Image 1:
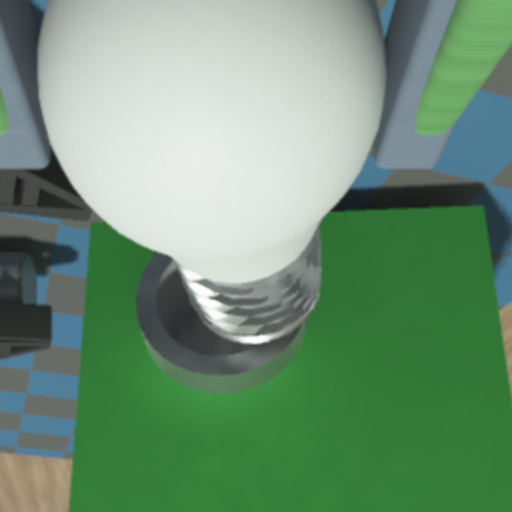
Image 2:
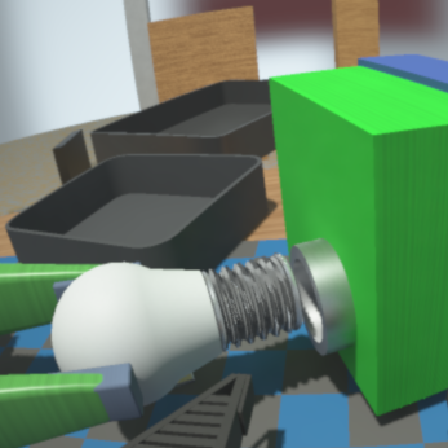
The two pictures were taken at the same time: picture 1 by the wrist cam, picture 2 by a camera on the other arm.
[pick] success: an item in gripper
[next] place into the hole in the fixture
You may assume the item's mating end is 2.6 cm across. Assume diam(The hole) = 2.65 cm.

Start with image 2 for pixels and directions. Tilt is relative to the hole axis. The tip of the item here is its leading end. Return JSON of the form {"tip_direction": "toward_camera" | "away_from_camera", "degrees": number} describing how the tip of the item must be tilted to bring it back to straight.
{"tip_direction": "toward_camera", "degrees": 5.8}
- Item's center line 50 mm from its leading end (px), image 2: (133, 332)
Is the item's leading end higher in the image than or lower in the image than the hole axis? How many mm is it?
Higher, 4.3 mm
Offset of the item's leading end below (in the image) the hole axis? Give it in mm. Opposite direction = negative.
-4.3
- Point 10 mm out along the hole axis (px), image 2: (275, 309)
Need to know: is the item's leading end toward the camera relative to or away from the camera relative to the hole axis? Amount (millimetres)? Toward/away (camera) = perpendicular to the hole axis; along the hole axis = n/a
Away, 5.5 mm
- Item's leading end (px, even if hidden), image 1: (255, 286)
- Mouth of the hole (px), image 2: (307, 300)
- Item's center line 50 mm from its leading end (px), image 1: (216, 107)
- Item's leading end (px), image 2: (288, 291)
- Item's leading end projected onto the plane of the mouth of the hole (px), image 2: (300, 288)
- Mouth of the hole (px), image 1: (221, 296)
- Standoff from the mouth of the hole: 3.8 mm
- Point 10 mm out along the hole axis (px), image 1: (217, 269)
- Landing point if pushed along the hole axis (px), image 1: (255, 296)
